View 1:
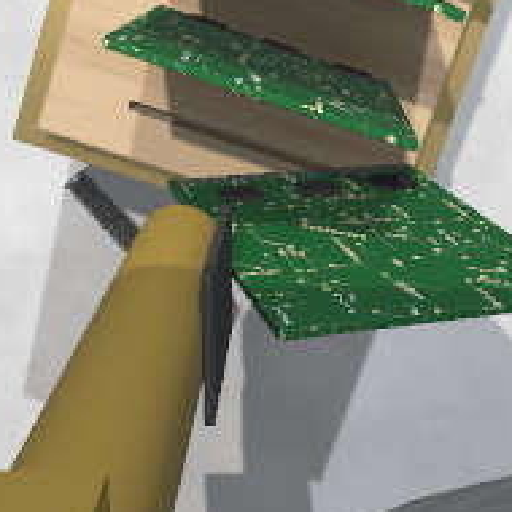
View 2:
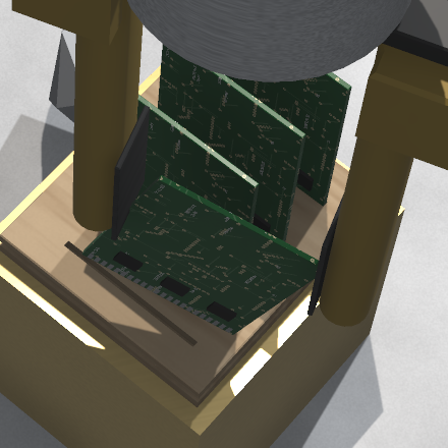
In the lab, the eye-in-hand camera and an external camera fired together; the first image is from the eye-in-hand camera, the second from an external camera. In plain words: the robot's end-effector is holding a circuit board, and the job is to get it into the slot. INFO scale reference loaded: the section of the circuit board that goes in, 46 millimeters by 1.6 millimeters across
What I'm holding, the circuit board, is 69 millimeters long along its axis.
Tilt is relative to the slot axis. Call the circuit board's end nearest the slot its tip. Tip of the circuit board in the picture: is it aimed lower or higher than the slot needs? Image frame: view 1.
higher
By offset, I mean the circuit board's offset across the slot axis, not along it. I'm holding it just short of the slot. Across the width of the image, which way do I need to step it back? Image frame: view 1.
To the left.
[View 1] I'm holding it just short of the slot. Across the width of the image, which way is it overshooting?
To the right.
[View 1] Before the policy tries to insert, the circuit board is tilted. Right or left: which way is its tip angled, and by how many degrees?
Left, 18 degrees
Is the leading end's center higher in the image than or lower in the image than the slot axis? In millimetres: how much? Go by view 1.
3.5 mm lower
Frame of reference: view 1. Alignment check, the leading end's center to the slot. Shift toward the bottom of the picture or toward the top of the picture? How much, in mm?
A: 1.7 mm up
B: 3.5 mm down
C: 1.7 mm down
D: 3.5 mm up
D
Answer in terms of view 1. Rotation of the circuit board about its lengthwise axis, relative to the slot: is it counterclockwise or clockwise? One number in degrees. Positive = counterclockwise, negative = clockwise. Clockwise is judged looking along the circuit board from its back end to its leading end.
18
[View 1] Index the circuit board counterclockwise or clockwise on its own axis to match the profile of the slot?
clockwise
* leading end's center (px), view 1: (291,175)
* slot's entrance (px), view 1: (244,142)
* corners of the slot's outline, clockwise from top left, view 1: (131,100), (358,175), (355,184), (128,109)
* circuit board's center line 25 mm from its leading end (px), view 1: (336,216)
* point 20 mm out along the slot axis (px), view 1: (239,163)
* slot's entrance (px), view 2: (129,293)
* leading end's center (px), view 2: (158,292)
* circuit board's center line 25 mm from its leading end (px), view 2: (187,268)
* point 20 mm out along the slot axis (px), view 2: (132,259)
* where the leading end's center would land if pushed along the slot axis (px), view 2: (156,315)
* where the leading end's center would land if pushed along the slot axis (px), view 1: (292,160)
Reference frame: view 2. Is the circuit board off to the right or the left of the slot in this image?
The right
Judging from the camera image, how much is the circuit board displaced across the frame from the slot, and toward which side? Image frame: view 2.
7.7 mm toward the right
